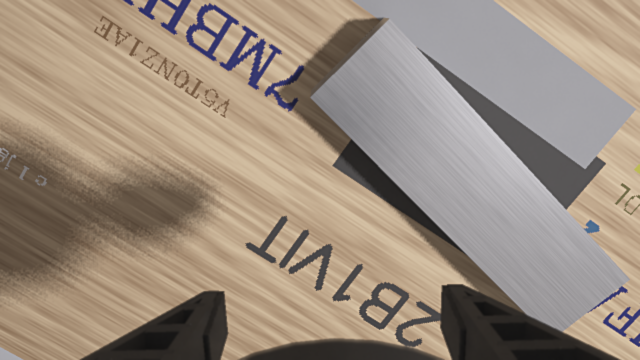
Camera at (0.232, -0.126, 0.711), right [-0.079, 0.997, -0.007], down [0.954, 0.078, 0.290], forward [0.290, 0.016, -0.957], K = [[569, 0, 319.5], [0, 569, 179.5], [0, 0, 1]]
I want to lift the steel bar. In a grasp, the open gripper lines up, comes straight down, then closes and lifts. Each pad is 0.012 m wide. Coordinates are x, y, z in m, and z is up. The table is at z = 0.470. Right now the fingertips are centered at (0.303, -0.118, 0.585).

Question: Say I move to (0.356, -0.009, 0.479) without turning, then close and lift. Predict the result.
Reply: It slips out as the fingers close.

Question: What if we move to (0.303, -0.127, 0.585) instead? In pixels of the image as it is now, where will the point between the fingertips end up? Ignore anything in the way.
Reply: (296, 306)

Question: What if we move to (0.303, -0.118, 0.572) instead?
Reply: (332, 285)

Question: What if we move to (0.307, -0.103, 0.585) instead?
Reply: (389, 326)
